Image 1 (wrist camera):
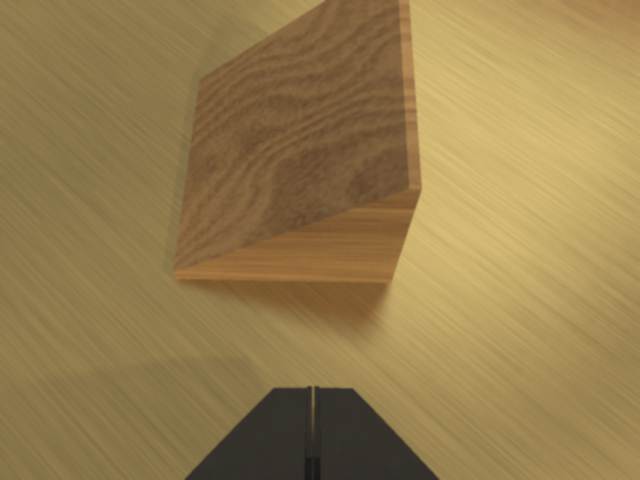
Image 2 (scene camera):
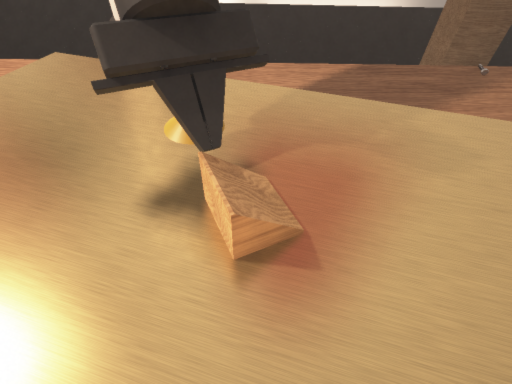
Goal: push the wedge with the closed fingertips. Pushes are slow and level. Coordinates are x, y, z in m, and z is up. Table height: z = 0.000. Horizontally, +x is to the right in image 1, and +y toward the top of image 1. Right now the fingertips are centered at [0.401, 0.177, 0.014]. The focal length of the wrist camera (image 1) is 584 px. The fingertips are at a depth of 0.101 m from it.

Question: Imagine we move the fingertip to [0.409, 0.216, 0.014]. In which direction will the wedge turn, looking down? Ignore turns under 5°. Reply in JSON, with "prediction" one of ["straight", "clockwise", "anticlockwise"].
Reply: {"prediction": "anticlockwise"}

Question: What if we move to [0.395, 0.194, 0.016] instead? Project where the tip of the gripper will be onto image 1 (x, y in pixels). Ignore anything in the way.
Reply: [285, 326]
